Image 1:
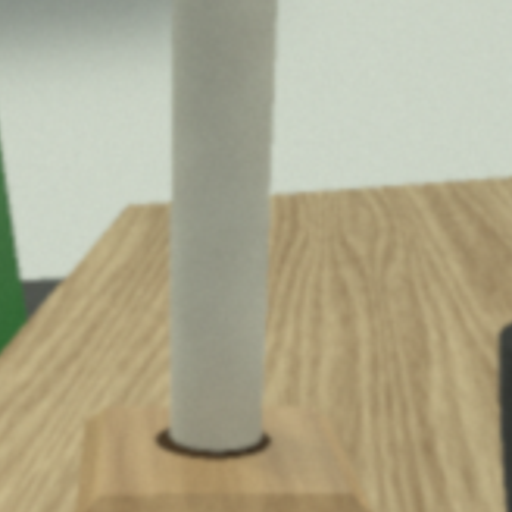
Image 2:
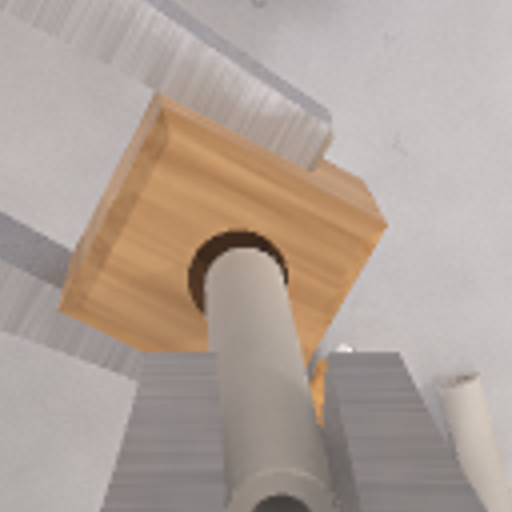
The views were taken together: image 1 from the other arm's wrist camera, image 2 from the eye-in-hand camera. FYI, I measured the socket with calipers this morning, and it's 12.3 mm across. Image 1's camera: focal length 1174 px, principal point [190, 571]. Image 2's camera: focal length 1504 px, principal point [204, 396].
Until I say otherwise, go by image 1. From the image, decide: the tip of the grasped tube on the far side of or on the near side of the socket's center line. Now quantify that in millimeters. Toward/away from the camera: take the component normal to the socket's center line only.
1.2 mm to the far side
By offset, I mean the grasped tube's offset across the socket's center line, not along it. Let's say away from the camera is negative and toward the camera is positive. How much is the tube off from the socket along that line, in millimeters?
-1.2 mm
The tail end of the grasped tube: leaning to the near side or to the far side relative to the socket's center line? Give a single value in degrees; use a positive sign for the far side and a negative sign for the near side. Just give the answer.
0
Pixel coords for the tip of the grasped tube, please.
[216, 434]
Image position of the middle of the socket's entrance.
[213, 439]
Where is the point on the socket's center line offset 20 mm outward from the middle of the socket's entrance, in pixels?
[216, 245]
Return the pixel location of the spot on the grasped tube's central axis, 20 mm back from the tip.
[219, 241]
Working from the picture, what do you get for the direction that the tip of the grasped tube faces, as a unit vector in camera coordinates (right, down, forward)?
[-0.01, 0.90, 0.43]
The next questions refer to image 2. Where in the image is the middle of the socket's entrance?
[237, 279]
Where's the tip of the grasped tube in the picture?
[244, 286]
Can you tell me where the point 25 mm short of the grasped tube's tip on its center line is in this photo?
[254, 352]
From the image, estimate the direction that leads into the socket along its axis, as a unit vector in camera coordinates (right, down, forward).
[-0.02, -0.35, 0.94]
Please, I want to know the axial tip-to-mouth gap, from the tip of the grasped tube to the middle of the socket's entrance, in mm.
0.2
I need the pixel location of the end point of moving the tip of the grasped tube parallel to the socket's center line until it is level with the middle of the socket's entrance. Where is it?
[244, 285]
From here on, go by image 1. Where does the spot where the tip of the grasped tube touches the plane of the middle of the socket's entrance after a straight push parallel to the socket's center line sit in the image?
[215, 435]
